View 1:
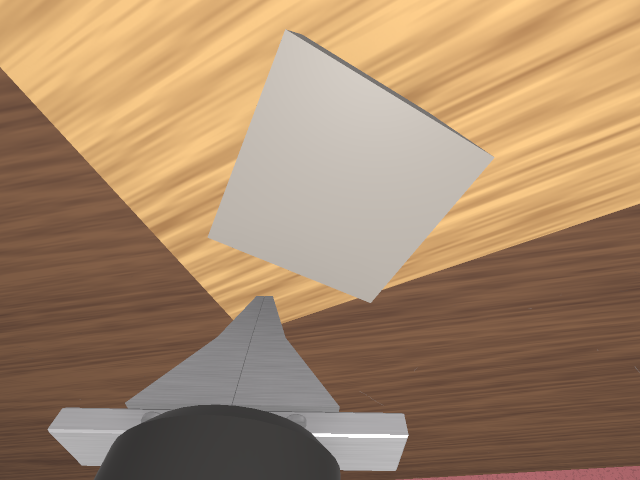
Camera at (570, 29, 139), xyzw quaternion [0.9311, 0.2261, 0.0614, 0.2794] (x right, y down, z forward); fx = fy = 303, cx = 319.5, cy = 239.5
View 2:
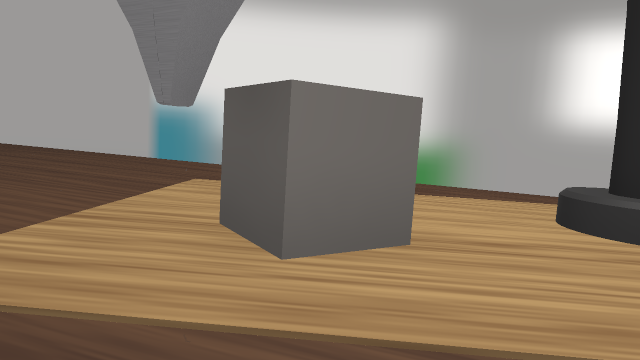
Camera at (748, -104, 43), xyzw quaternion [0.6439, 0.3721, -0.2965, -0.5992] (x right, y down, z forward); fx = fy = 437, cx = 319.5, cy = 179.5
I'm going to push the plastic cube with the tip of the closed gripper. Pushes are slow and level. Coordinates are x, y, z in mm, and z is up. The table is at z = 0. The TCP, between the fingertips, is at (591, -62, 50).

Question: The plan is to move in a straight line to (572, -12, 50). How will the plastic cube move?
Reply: It slides, and turns clockwise by about 30° (seen from above).

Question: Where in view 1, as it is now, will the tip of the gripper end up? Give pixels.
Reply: (267, 184)

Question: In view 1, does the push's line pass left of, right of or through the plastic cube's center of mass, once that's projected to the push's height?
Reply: Left of it
